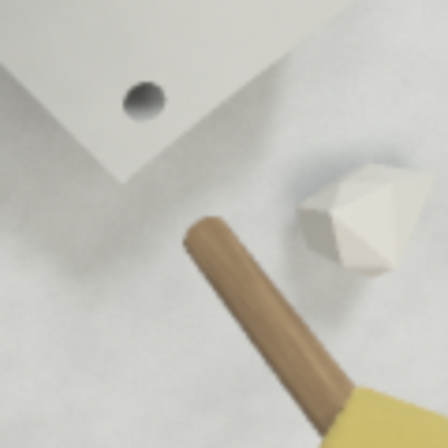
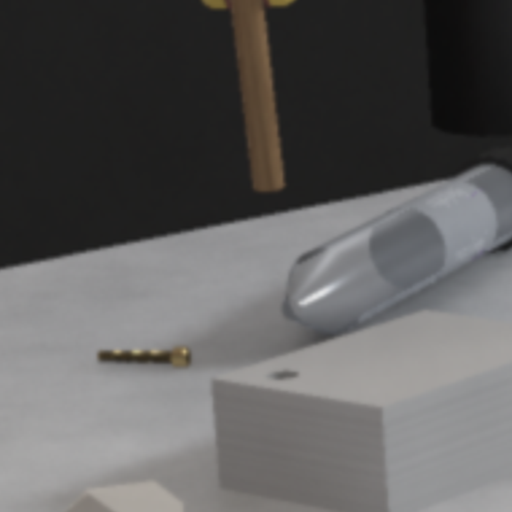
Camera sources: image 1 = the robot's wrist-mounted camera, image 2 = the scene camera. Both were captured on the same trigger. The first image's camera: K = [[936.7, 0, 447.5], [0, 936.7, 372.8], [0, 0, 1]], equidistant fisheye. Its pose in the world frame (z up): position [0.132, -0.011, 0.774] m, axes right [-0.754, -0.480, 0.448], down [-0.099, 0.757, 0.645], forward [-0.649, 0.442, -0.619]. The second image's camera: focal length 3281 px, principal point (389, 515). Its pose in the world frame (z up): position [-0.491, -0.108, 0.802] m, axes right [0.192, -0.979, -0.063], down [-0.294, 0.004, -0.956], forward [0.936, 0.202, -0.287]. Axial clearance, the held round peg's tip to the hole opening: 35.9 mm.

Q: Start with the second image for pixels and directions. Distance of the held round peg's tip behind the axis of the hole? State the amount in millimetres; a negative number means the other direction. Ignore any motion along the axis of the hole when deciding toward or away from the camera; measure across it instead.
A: 0.2
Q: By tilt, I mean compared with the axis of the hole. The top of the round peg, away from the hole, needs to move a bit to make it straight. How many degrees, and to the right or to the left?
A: 2.4° to the right
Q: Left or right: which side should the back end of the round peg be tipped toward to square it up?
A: Right
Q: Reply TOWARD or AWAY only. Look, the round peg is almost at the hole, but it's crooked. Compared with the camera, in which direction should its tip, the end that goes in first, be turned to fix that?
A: TOWARD
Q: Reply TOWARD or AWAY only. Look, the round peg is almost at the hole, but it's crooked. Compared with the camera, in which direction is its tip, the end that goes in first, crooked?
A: AWAY
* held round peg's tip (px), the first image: (205, 236)
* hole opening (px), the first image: (144, 102)
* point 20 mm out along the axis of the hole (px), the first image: (175, 168)
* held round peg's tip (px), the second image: (268, 186)
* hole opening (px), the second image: (282, 375)
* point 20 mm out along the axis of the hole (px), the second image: (274, 270)
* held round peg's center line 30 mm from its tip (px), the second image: (250, 30)
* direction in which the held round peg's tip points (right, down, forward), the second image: [0.09, 0.89, 0.45]
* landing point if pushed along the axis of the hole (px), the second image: (282, 374)
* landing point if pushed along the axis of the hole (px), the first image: (142, 101)
